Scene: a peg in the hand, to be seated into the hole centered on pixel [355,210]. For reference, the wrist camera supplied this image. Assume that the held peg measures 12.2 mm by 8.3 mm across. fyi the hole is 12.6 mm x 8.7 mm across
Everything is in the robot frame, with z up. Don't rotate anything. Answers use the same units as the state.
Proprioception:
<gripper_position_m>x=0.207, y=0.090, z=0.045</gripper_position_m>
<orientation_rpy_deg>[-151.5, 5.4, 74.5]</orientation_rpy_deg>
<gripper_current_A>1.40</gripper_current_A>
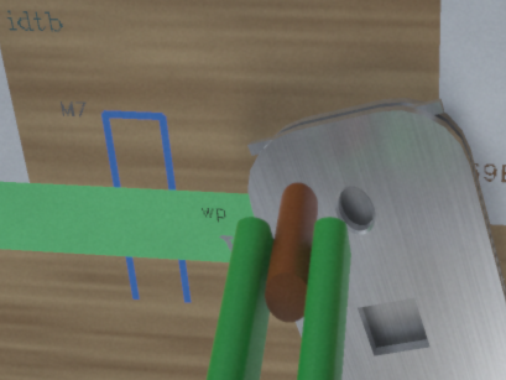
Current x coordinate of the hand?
0.207 m

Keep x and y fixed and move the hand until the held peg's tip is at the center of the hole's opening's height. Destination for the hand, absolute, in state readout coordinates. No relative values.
x=0.207, y=0.090, z=0.025

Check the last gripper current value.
1.40 A

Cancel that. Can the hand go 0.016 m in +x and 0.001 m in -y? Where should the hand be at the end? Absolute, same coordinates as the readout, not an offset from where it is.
x=0.223, y=0.089, z=0.045
